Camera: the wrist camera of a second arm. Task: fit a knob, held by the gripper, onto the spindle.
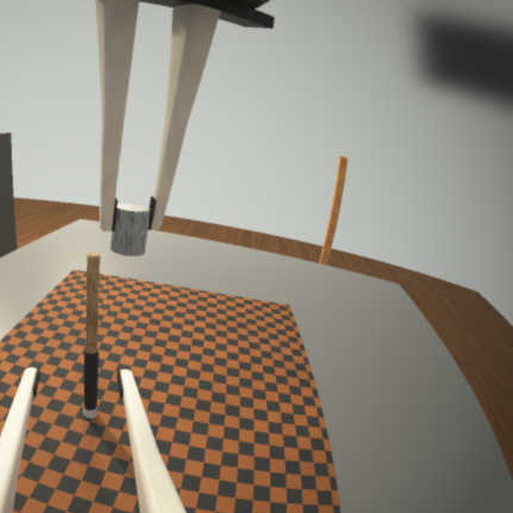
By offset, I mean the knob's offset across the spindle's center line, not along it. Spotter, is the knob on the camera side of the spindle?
Yes

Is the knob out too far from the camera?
No

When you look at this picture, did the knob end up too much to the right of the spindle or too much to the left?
right

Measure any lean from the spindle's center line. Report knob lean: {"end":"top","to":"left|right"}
{"end":"top","to":"right"}
